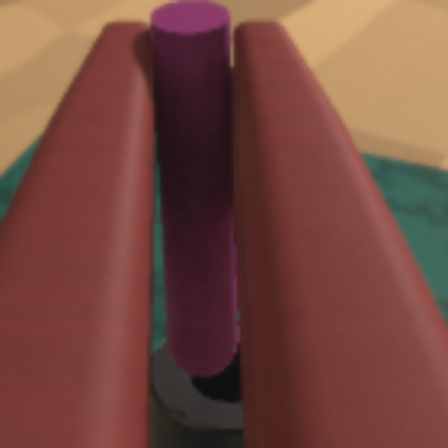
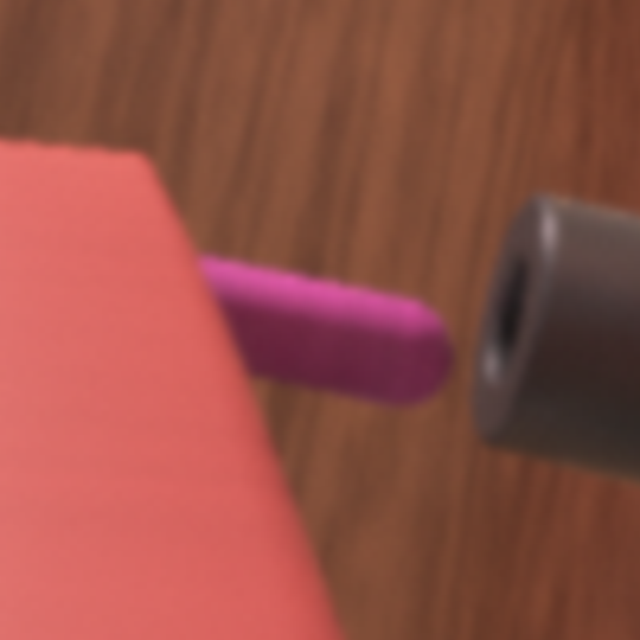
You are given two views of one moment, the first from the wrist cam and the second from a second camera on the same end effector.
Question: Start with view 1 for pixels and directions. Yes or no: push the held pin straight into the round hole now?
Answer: No. Tilt the held pin's rear end 2 degrees right, pivoting on its tip. Move the held pin 2.6 mm right and 2.8 mm away from the camera. Then push it straight in.
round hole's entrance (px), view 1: (229, 371)
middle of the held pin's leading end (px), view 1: (203, 367)
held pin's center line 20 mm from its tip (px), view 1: (196, 194)
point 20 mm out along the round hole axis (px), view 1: (232, 204)
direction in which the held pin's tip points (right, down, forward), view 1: [0.04, 0.93, 0.38]
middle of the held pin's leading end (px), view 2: (451, 364)
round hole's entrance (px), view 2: (506, 317)
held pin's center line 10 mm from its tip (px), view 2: (297, 331)
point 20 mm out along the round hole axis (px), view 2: (203, 245)
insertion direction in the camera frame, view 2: [0.97, 0.22, -0.12]
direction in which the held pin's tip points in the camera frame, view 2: [0.97, 0.19, -0.14]
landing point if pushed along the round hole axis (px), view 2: (495, 375)
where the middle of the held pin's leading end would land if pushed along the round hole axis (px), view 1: (203, 389)

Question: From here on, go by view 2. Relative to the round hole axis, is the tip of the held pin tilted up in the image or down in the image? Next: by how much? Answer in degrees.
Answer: up, 2 degrees

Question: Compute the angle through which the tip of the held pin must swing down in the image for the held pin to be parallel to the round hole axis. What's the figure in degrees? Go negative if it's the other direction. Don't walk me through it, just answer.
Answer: 2

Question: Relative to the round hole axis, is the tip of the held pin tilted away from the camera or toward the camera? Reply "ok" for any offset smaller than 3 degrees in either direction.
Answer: ok

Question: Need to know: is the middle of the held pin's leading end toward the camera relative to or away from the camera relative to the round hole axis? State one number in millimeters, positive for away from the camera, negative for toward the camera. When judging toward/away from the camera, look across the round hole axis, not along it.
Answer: -0.3

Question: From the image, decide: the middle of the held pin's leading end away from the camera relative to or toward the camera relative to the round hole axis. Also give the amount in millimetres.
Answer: toward, 0.3 mm
